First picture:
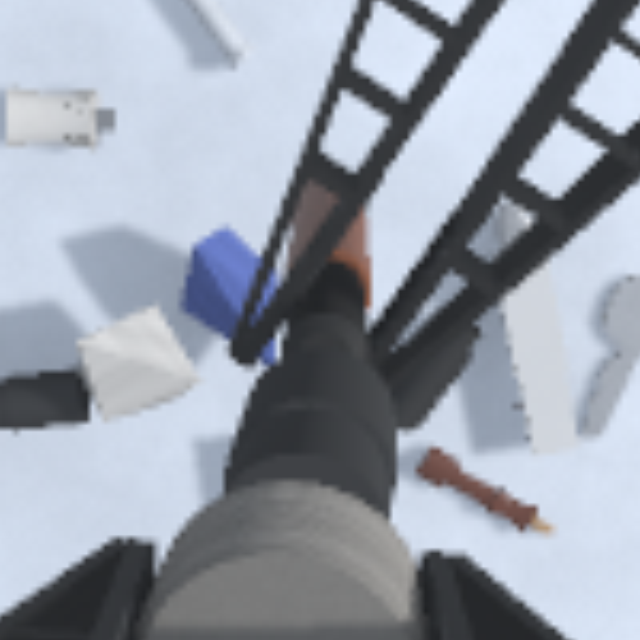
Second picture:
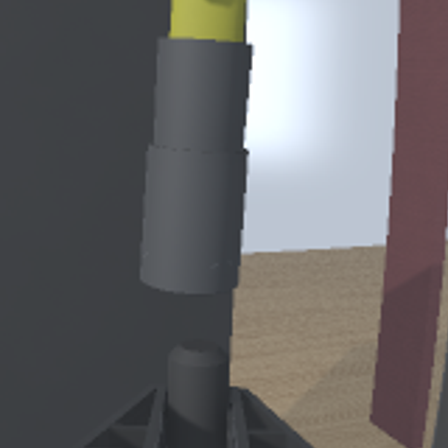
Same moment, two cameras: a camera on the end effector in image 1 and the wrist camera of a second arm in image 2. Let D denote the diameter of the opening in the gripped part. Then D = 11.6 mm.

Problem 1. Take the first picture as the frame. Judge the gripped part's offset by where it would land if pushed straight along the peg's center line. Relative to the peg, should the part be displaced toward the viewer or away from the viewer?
Toward the viewer
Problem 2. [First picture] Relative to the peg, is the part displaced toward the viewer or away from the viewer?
Away from the viewer
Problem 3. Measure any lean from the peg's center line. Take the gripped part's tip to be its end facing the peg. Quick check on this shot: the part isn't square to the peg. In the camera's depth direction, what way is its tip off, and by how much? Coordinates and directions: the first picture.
Away from the camera, 2°
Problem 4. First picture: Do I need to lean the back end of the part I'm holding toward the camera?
No.
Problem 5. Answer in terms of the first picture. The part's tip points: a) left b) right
b
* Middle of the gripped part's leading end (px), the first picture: [319, 419]
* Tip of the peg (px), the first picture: [324, 359]
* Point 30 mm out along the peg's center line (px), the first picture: [322, 431]
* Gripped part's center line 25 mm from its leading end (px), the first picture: [309, 482]
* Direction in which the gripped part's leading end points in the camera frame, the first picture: [0.05, 0.04, 1.00]
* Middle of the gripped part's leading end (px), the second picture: [189, 281]
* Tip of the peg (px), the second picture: [199, 345]
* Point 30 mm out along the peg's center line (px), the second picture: [204, 177]
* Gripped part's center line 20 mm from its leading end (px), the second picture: [196, 170]
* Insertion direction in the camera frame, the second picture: [-0.03, 1.00, 0.01]
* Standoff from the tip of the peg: 11 mm
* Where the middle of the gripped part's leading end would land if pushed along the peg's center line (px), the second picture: [187, 337]
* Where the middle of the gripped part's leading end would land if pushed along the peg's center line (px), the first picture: [320, 394]
